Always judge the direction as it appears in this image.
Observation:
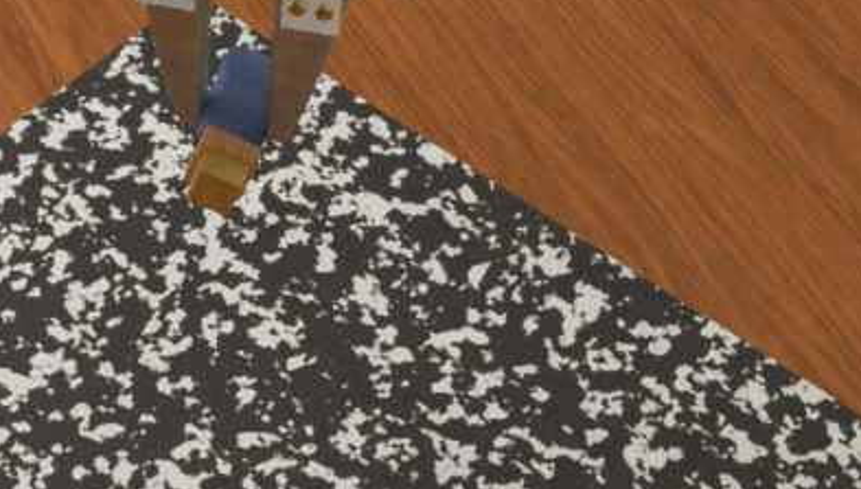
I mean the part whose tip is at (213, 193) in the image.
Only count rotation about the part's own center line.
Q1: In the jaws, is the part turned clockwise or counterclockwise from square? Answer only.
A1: clockwise

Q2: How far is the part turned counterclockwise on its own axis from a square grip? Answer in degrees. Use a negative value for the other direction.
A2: -18
